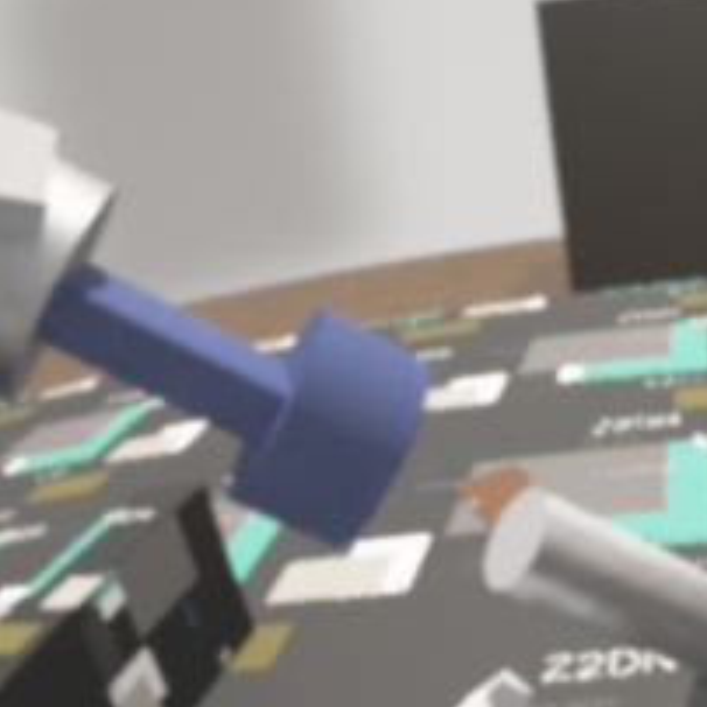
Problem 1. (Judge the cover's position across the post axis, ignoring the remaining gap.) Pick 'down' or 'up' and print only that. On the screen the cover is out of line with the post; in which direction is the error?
up

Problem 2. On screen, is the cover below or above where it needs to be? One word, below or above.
above

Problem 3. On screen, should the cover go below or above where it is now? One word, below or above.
below

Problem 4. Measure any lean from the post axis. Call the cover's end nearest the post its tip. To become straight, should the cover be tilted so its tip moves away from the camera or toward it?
It should be tilted so its tip moves away from the camera.

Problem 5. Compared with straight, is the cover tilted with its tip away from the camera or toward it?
It's tilted with its tip toward the camera.

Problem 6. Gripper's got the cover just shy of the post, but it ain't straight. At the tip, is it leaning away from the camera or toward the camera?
Toward

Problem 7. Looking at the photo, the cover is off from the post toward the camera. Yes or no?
Yes

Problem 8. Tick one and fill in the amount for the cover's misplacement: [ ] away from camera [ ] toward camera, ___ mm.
Toward camera, 9.6 mm

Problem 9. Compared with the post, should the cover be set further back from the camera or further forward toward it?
Further back
